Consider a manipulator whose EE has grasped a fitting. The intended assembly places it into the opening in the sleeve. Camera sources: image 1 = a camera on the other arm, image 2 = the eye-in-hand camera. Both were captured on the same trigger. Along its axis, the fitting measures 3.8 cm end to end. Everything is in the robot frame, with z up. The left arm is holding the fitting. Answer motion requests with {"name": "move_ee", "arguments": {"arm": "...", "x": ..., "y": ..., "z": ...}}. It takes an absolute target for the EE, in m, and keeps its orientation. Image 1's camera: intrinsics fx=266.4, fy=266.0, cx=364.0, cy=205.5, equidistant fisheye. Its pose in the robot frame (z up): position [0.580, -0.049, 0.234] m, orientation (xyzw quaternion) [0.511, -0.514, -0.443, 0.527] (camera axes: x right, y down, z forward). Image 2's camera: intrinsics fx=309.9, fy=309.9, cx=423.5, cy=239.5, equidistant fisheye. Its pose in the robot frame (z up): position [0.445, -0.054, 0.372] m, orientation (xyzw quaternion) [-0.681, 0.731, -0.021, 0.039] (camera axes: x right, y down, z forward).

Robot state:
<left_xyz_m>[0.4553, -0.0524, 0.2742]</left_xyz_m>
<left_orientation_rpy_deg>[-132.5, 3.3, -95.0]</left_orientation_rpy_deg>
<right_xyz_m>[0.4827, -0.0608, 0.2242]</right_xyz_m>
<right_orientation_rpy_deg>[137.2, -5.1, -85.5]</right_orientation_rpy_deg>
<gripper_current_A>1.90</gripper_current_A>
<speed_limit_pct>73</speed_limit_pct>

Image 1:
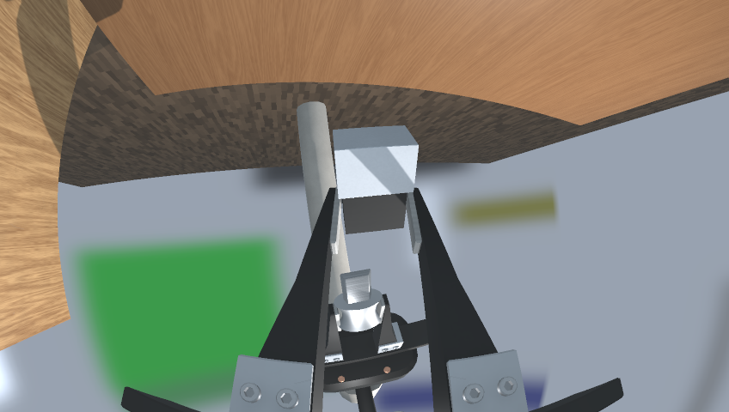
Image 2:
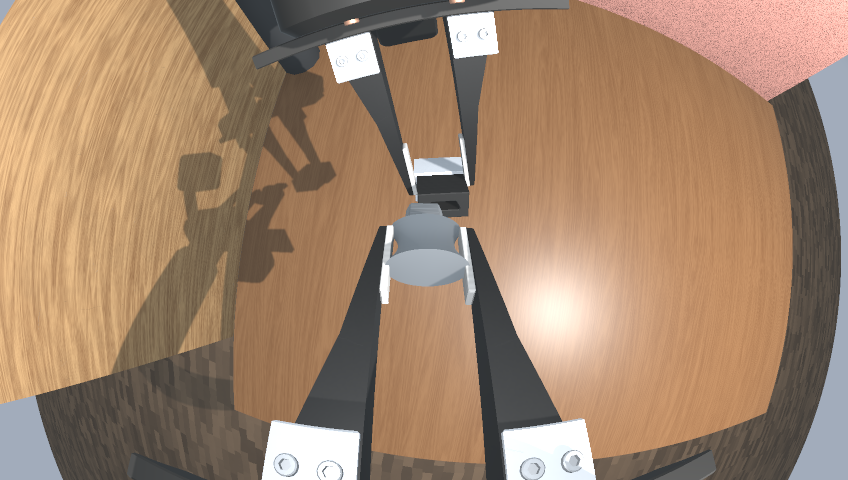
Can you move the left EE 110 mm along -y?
{"name": "move_ee", "arguments": {"arm": "left", "x": 0.4553, "y": -0.1624, "z": 0.2742}}
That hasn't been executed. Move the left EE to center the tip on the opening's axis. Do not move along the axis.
{"name": "move_ee", "arguments": {"arm": "left", "x": 0.4465, "y": -0.0610, "z": 0.2661}}
